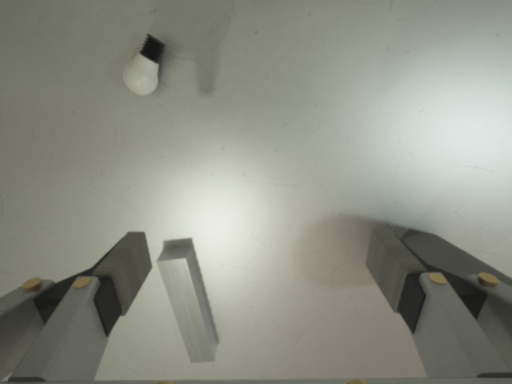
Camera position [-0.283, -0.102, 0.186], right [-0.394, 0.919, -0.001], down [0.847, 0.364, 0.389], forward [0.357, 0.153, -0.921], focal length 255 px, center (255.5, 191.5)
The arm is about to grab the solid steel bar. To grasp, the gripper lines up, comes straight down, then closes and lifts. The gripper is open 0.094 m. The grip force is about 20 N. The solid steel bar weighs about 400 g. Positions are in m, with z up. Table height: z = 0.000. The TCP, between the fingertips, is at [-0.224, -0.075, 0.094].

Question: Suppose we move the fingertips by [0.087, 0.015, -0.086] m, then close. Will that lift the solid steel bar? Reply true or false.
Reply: false

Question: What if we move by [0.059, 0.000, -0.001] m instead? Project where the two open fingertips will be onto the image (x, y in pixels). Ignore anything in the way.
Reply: [122, 336] and [304, 334]

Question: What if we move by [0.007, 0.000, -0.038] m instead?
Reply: [171, 220] and [334, 218]
